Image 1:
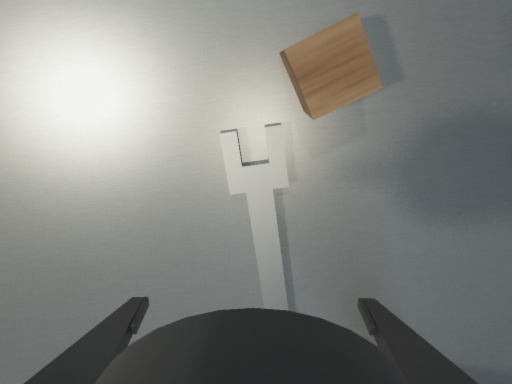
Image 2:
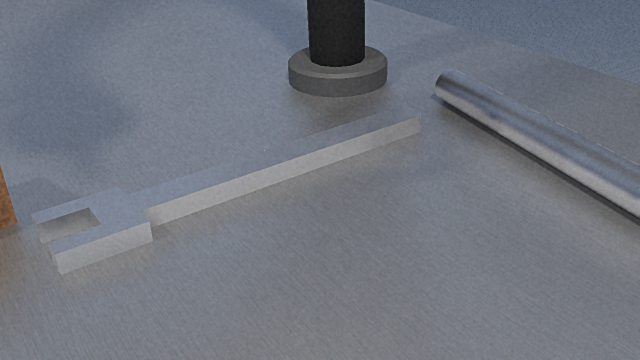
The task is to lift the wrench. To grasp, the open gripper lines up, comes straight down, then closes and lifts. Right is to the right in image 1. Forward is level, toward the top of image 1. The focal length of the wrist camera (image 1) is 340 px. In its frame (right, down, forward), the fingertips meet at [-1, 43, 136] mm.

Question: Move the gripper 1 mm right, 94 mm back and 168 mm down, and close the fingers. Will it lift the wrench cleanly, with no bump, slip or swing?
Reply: Yes.

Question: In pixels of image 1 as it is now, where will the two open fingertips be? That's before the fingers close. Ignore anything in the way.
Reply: [212, 270] and [299, 270]

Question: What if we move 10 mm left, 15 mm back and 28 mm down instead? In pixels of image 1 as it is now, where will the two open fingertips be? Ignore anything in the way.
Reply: [147, 290] and [317, 291]

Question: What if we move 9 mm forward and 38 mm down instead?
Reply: [170, 236] and [337, 237]

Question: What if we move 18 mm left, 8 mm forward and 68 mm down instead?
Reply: [150, 214] and [293, 215]

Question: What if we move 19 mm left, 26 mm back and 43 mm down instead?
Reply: [143, 289] and [296, 290]
